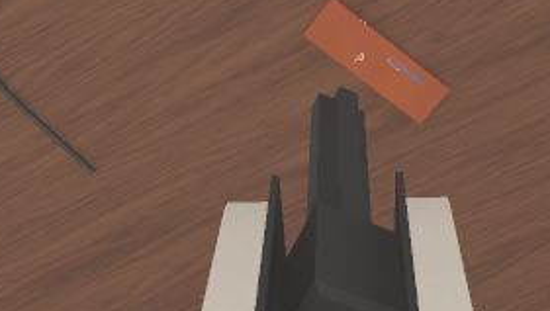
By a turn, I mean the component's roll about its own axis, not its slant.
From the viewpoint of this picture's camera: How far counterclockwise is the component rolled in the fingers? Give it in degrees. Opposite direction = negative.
-27
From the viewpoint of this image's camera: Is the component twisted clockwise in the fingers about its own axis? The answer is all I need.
yes
